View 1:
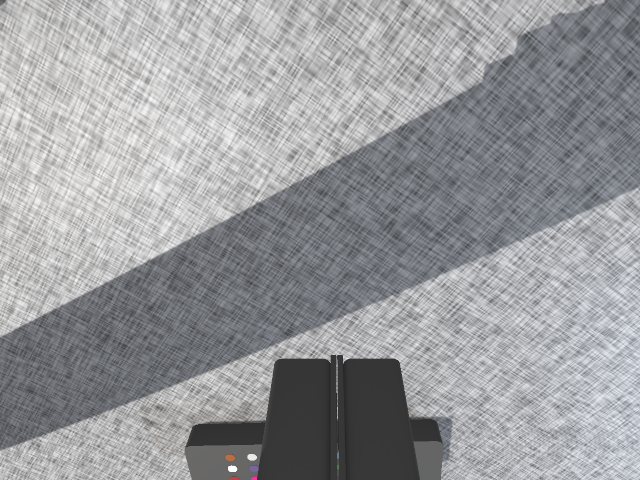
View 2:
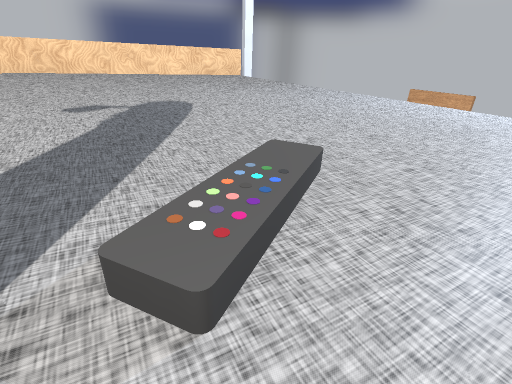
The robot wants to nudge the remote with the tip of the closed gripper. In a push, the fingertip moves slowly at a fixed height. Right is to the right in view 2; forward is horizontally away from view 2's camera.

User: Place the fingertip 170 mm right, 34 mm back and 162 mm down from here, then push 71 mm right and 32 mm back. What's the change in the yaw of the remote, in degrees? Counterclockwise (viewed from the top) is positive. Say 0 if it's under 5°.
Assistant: -33
